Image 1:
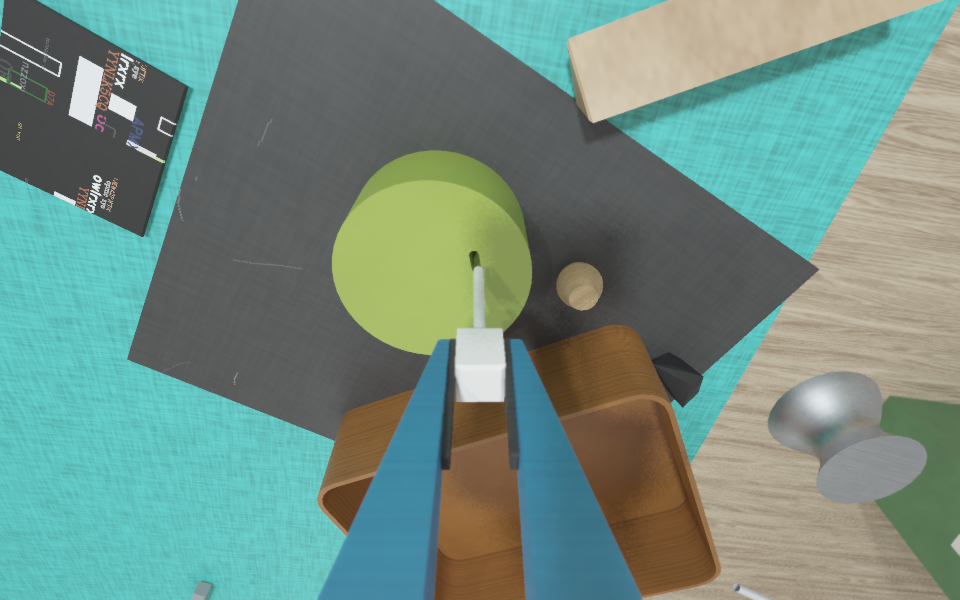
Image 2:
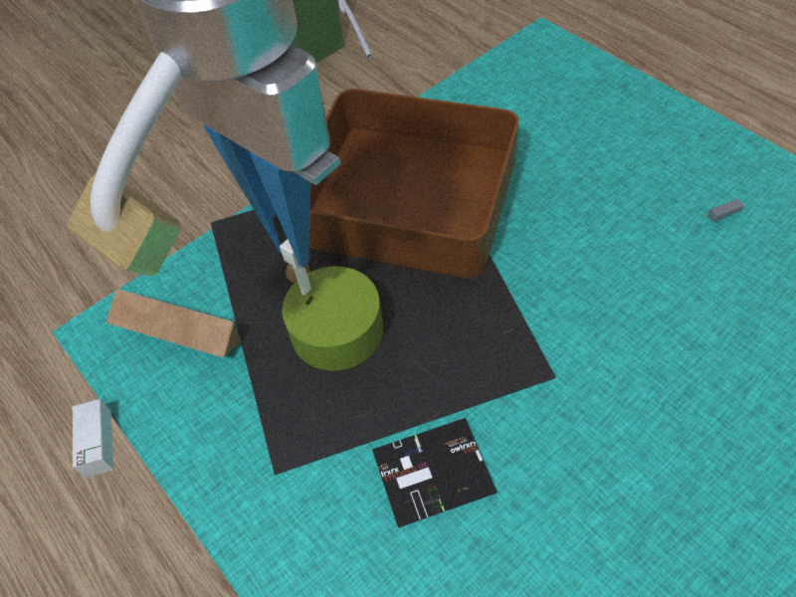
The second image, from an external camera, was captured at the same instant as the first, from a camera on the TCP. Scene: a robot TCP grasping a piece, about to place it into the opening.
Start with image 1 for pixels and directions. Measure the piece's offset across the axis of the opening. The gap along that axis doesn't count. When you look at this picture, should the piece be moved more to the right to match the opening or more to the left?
left

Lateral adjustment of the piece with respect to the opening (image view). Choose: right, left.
Left

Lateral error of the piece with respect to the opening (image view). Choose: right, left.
Right

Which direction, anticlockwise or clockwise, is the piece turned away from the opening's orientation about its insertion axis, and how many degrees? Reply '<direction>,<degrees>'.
clockwise,9.8

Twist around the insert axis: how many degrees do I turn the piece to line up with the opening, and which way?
9.8°, counterclockwise

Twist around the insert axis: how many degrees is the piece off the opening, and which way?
9.8°, clockwise
